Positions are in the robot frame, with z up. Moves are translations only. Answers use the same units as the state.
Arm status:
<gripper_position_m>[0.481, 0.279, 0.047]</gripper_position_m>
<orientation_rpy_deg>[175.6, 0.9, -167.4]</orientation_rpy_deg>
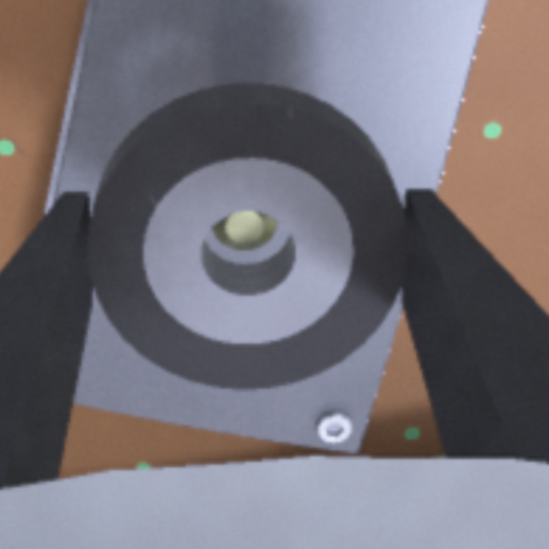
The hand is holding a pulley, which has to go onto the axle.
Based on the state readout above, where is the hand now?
[0.481, 0.279, 0.047]
